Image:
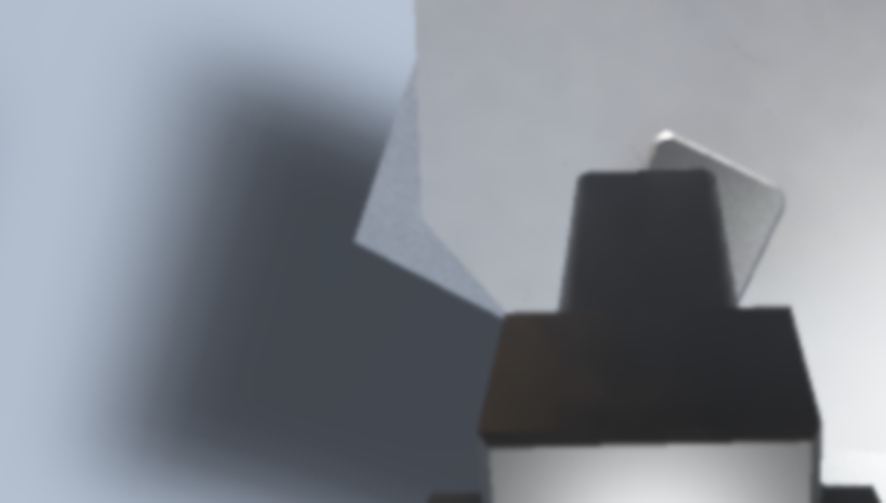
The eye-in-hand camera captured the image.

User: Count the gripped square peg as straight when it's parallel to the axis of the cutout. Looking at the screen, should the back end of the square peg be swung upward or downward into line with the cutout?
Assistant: upward

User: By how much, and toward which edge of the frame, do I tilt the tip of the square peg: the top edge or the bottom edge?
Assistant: 6° toward the bottom edge

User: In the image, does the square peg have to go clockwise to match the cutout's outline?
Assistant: Yes.

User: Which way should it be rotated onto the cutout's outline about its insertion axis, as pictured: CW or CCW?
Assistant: CW

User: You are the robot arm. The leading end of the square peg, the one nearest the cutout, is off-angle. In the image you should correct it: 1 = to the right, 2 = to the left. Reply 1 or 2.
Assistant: 1

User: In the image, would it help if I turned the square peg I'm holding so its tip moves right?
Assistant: Yes

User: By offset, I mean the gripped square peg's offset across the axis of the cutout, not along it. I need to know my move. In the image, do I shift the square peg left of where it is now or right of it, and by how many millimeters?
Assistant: Right of it, 5 mm

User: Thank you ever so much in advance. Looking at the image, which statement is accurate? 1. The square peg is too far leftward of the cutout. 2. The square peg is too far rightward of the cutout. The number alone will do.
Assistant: 1
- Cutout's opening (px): x=694, y=227
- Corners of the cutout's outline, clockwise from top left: x=660, y=132, x=786, y=194, x=727, y=318, x=607, y=257
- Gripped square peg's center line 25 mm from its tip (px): x=648, y=298
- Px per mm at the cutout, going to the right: 6.9
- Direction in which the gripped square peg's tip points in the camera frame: [0.01, -0.46, 0.89]
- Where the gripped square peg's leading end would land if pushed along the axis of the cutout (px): x=657, y=229
